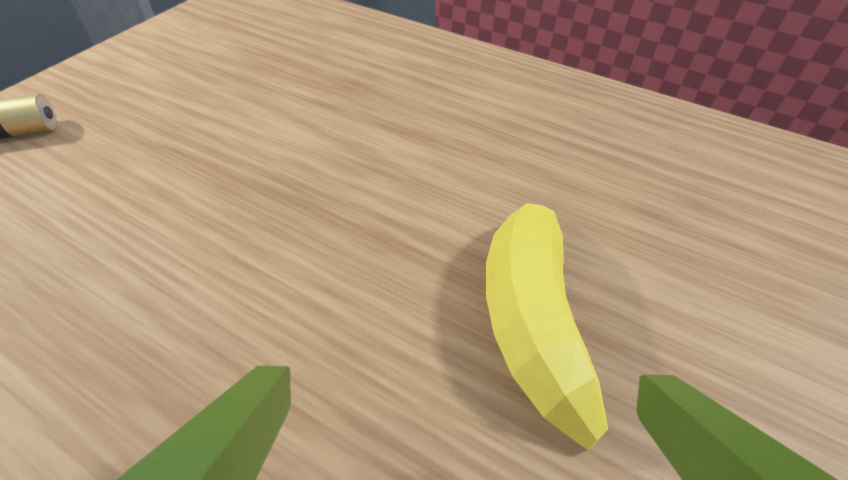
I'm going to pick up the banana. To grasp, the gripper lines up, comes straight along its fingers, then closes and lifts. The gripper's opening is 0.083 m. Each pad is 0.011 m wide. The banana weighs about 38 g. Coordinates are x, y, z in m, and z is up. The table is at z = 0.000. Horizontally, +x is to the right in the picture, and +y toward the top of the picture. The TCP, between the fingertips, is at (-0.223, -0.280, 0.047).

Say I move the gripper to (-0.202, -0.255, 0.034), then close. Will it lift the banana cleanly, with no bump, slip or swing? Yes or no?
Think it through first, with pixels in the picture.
Open fingertips: (385, 322) and (669, 329)
Their height above the table: 0.034 m
Way in: clear.
Between the pads: nothing. They close 0.008 m short of it.
Answer: No

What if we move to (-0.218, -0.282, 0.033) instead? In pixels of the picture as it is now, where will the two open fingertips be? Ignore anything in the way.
(320, 416) and (641, 424)
